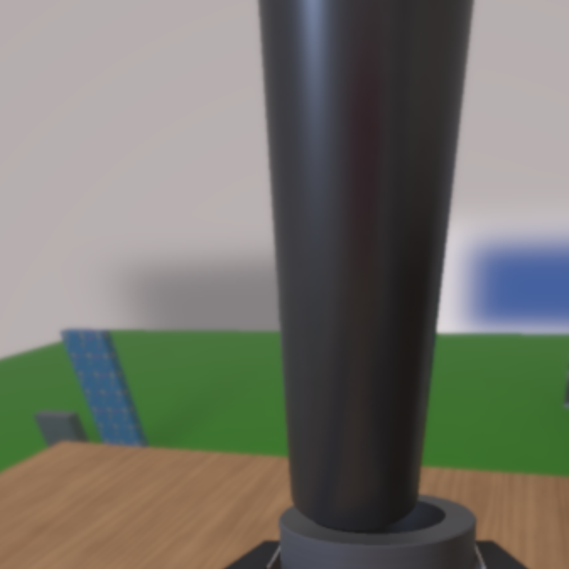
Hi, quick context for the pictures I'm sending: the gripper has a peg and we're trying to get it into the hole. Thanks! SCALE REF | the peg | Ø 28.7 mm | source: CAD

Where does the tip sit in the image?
(355, 491)
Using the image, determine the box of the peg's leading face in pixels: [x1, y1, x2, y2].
[290, 459, 418, 529]
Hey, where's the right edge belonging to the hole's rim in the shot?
(444, 512)
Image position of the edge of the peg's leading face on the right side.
(417, 492)
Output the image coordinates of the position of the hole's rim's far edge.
(376, 497)
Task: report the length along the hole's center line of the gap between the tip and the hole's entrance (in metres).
0.0059 m
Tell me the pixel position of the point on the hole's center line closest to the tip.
(378, 488)
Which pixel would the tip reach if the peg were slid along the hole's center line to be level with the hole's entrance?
(355, 516)
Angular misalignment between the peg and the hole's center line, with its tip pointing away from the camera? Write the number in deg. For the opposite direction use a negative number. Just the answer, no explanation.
20
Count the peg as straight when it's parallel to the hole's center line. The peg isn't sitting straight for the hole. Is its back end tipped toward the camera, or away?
Toward
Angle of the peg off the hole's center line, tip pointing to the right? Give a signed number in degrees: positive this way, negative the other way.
-2
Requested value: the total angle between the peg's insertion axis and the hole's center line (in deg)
20 deg
